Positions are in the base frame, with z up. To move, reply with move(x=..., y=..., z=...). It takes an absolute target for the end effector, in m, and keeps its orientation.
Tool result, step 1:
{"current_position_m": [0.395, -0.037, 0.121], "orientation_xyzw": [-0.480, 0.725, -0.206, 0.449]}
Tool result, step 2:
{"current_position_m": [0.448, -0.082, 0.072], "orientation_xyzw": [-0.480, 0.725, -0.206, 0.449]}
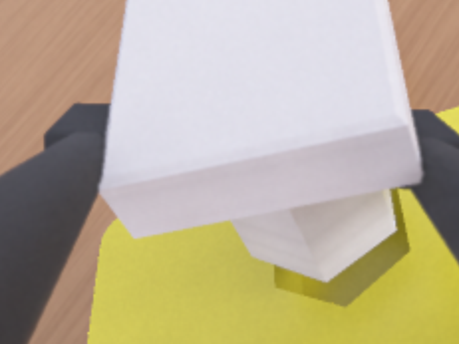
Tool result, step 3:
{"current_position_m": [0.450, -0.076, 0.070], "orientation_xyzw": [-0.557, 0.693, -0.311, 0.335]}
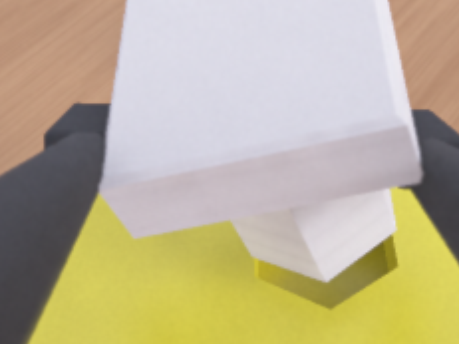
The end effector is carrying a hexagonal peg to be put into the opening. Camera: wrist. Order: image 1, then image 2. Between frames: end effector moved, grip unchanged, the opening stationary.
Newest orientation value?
[-0.557, 0.693, -0.311, 0.335]
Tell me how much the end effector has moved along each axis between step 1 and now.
[0.055, -0.039, -0.051]
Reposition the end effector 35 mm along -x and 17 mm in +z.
move(x=0.415, y=-0.076, z=0.087)
